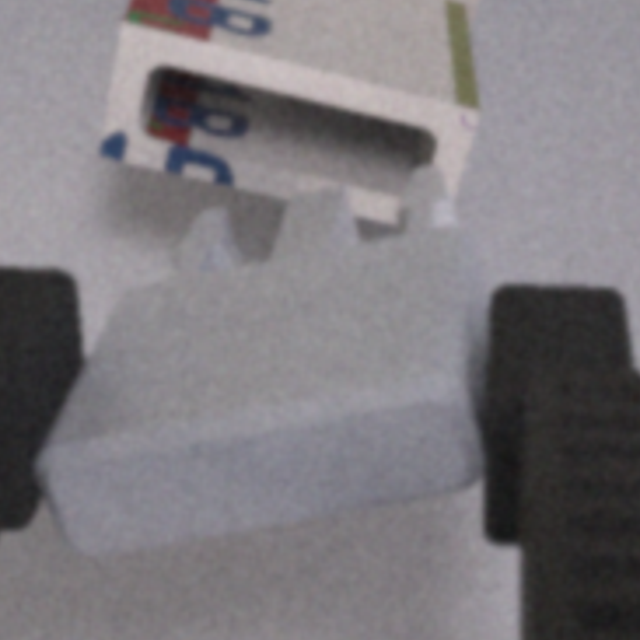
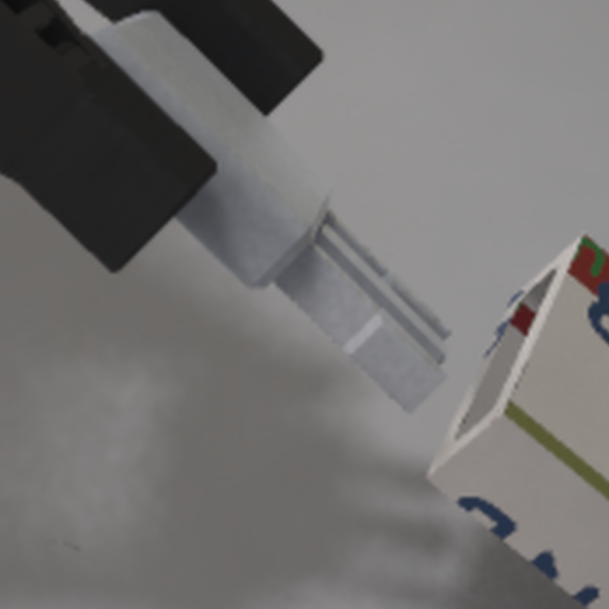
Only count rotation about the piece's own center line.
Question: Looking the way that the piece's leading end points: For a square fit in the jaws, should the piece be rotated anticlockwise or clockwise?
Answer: clockwise

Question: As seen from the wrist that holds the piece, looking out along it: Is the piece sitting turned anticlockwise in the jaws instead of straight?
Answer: yes
